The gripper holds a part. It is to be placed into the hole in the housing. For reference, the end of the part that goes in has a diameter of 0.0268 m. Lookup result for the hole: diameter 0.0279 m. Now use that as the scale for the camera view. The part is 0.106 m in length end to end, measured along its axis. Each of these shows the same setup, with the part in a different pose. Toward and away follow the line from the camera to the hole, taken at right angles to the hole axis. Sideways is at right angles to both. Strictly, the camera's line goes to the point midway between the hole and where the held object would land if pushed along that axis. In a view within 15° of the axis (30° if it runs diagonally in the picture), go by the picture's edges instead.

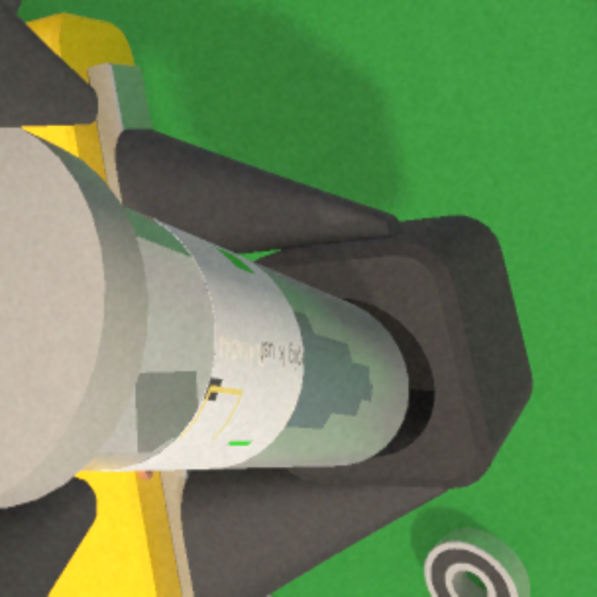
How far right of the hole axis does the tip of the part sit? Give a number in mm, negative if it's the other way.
0
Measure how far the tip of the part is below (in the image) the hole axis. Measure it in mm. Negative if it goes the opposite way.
-3
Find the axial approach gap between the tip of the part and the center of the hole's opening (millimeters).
14 mm

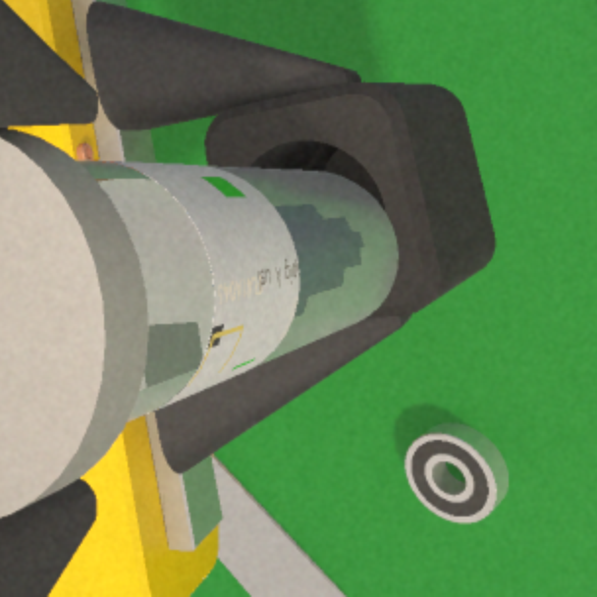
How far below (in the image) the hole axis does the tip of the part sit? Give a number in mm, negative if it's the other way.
6
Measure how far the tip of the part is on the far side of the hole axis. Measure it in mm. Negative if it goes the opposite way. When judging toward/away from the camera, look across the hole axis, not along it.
-3
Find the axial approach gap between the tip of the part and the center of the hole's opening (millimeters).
10 mm

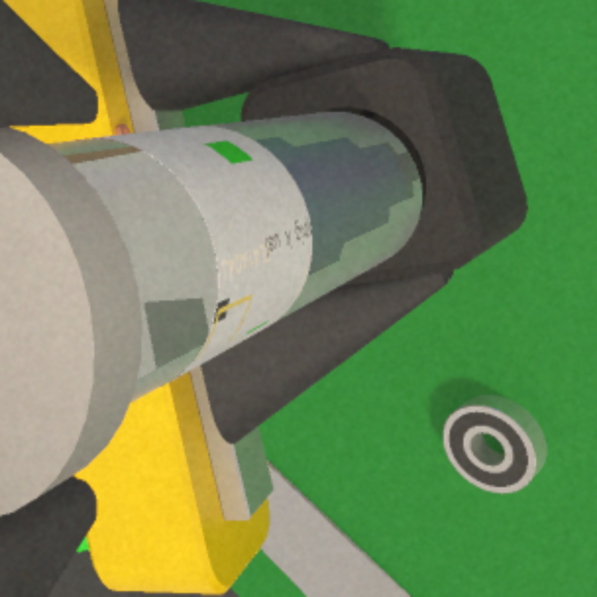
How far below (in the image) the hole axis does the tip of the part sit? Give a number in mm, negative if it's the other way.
1
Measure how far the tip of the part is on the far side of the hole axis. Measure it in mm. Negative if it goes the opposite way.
-4
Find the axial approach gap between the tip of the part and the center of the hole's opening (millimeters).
19 mm

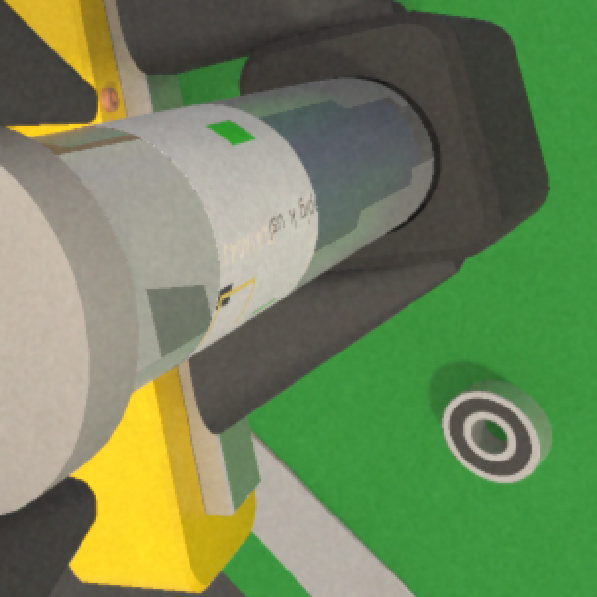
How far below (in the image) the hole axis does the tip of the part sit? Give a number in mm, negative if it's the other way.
0
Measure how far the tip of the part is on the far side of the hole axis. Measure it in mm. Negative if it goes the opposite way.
0
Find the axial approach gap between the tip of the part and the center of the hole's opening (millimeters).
2 mm

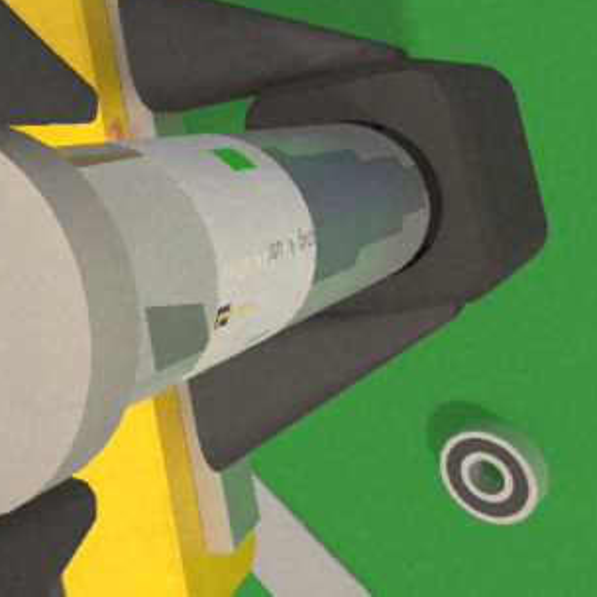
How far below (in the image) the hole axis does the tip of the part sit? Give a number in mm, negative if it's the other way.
0
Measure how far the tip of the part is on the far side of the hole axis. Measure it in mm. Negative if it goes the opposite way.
0
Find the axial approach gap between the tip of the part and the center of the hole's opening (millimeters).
6 mm

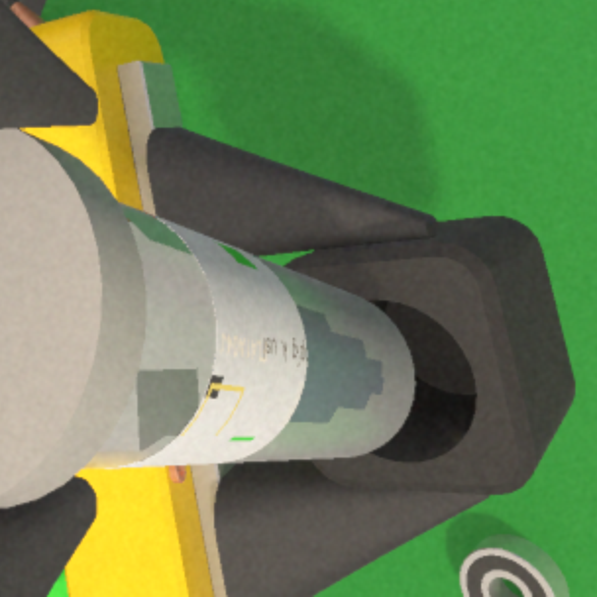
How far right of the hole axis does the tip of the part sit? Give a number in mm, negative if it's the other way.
-5
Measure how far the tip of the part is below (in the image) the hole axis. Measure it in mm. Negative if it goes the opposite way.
-4
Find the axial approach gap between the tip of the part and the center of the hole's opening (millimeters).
14 mm

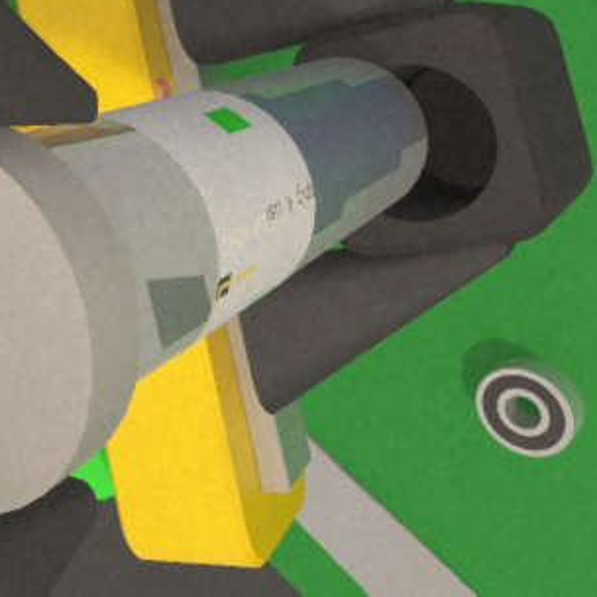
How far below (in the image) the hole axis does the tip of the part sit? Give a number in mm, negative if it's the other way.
-4
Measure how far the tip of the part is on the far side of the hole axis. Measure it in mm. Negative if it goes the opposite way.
6
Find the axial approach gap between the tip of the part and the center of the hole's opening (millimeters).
13 mm

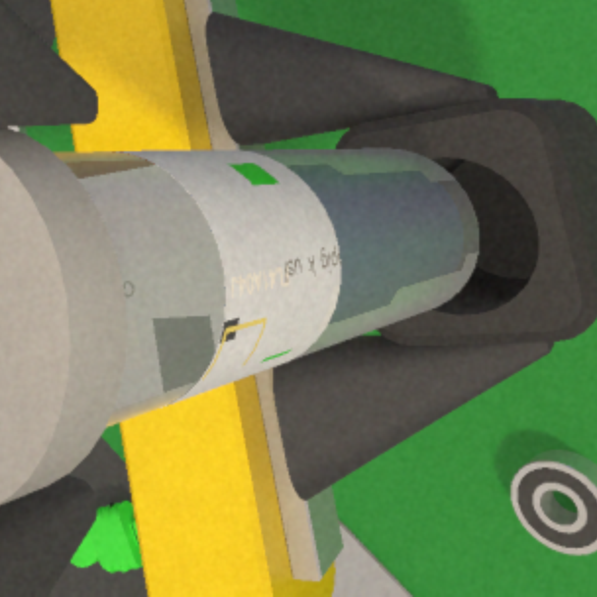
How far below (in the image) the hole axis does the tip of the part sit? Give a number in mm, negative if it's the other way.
-4
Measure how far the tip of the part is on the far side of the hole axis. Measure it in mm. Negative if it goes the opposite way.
2
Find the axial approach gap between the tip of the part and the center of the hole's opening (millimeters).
20 mm
